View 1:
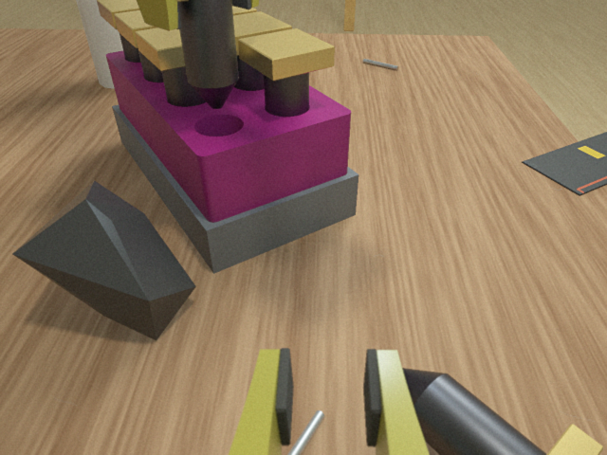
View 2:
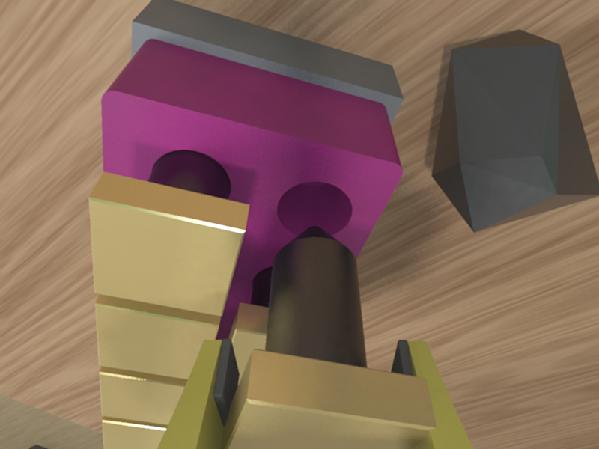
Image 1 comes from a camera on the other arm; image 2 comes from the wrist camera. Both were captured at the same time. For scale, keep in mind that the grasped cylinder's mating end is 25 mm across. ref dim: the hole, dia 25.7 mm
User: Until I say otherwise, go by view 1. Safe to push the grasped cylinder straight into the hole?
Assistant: Yes. It's lined up and straight, so slide it straight in.
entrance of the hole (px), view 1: (219, 125)
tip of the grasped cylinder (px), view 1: (216, 106)
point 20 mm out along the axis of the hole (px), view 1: (214, 88)
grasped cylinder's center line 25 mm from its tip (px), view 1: (210, 58)
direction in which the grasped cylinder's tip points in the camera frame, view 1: [-0.01, 0.79, 0.62]
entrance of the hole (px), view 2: (314, 211)
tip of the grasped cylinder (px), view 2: (314, 232)
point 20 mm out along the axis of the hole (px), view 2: (314, 254)
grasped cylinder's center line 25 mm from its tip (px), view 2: (314, 294)
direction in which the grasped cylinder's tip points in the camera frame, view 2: [0.02, -0.67, 0.74]
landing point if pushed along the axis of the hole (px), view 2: (314, 211)
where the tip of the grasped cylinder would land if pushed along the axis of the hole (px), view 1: (219, 125)
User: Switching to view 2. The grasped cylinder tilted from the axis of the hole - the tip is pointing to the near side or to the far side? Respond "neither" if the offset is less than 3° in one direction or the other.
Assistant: neither
